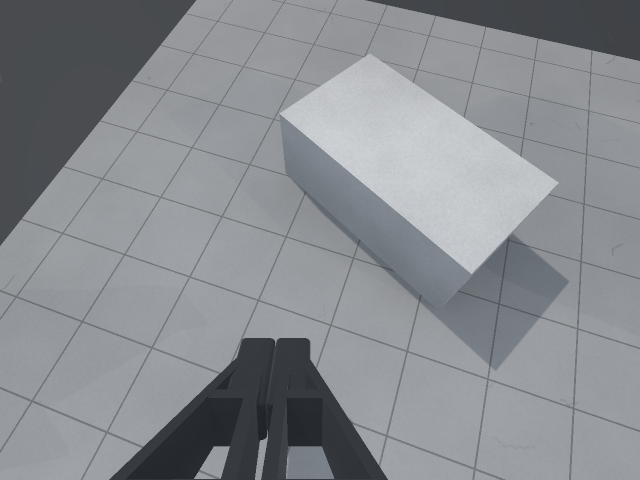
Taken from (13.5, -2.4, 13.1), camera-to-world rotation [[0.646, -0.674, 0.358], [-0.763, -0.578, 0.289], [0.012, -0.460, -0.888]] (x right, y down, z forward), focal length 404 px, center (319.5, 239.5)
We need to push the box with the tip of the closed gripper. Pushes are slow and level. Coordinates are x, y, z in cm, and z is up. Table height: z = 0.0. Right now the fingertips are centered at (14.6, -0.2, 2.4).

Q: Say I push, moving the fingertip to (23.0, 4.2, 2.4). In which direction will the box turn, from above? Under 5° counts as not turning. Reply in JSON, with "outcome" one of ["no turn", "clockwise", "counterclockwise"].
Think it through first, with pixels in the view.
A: The push goes from (276, 354) to (346, 95).
In the view, it goes mostly up.
The center of mass is at (402, 177). Projected to the push's height, it's at (407, 162).
The push's line passes left of the center of mass.
Pushing up, left of the center of mass, turns it clockwise.
Answer: {"outcome": "clockwise"}

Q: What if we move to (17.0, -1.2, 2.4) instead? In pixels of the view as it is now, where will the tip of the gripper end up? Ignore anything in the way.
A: (365, 308)
